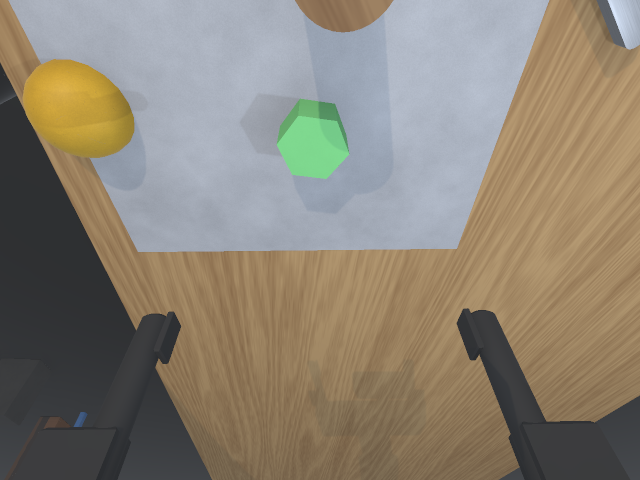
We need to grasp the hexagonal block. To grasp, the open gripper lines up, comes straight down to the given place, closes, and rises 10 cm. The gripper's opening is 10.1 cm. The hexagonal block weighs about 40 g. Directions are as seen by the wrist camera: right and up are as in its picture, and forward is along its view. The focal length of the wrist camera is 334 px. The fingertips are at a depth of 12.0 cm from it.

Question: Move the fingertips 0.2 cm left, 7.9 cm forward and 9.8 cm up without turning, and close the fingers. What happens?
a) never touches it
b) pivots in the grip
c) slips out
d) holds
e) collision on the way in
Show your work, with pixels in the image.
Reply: Open fingertips: [231, 122] and [400, 120]
Their height above the table: 3.8 cm
Way in: clear.
Between the pads: nothing. They close 0.8 cm short of it.
Answer: a

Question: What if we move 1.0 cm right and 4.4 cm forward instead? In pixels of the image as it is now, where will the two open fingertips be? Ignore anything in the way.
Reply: [237, 297] and [442, 295]

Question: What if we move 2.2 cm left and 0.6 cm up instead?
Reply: [116, 301] and [397, 298]

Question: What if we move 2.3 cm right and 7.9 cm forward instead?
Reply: [273, 287] and [442, 285]

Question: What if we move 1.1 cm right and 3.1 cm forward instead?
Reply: [231, 302] and [454, 300]
